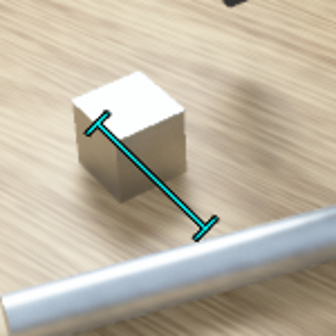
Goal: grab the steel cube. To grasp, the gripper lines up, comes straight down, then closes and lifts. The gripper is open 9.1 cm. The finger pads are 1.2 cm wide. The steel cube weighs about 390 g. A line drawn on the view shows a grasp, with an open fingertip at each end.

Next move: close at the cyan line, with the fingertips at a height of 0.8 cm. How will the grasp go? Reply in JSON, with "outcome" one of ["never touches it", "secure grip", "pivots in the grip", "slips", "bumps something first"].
{"outcome": "secure grip"}
